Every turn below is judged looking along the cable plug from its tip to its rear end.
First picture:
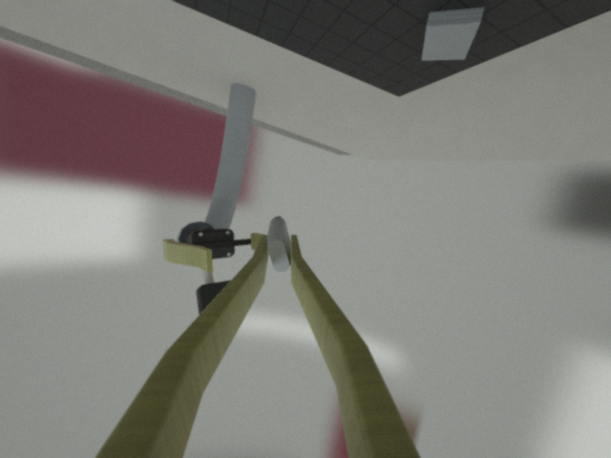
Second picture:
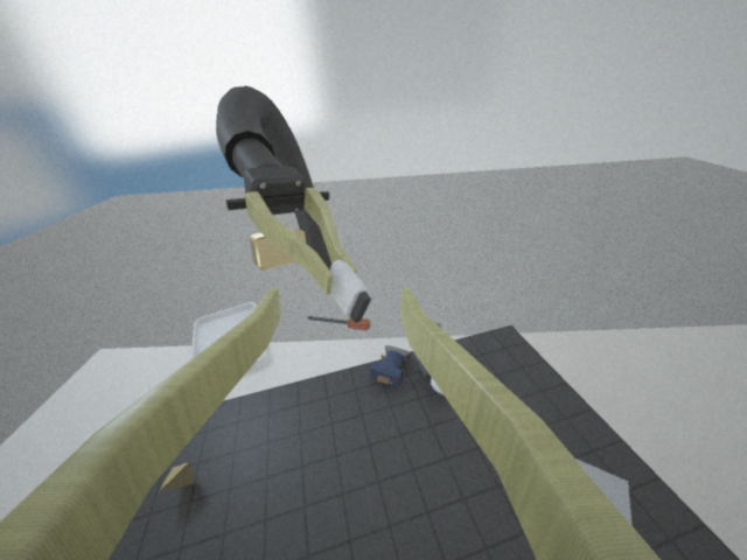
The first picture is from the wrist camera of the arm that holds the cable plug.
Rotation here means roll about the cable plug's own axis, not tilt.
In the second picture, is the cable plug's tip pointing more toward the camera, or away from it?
Toward

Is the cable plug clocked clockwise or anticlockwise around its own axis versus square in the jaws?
Clockwise

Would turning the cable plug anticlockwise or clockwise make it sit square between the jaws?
Anticlockwise
